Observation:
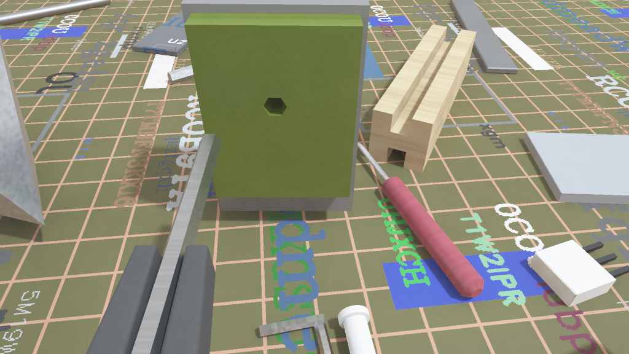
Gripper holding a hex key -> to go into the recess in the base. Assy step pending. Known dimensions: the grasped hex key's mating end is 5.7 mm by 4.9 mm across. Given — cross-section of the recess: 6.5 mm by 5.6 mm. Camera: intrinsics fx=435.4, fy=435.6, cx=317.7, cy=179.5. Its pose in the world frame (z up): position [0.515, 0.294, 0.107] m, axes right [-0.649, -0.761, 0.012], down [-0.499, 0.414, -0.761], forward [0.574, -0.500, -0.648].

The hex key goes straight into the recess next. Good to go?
No. Move the hex key 14 mm to the right and 9 mm toward the viewer. Then push it straight in.

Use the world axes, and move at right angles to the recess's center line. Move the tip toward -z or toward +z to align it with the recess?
+z

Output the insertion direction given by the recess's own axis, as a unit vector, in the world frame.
[0.77, -0.64, 0.00]

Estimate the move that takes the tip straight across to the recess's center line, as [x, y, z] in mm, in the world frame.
[-10.4, -12.5, 5.2]

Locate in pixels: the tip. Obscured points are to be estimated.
(211, 141)

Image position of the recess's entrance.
(275, 106)

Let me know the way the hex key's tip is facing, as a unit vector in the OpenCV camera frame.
[-0.01, -0.65, 0.76]

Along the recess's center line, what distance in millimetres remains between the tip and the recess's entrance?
8 mm

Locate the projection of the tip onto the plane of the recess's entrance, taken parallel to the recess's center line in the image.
(216, 123)
